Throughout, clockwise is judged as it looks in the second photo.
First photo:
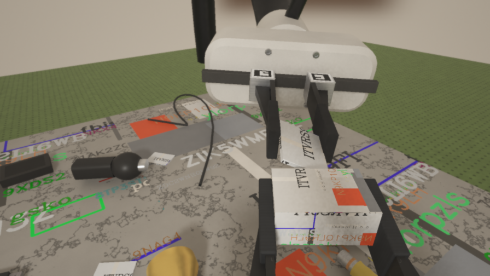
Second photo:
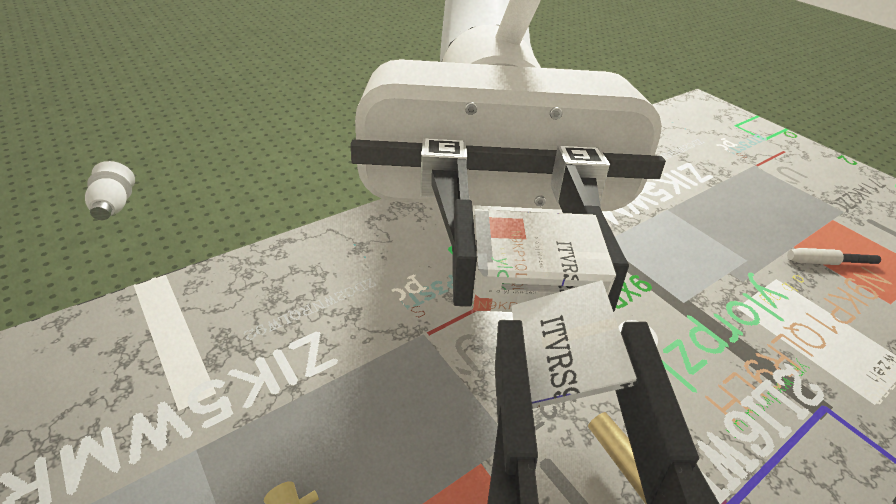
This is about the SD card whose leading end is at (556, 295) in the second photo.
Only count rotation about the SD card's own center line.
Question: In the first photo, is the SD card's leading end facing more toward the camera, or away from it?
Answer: Toward
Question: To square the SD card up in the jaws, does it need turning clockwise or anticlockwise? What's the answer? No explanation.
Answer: Clockwise
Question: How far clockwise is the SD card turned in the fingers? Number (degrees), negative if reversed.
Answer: -22
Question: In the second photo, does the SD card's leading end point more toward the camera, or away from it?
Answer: Away
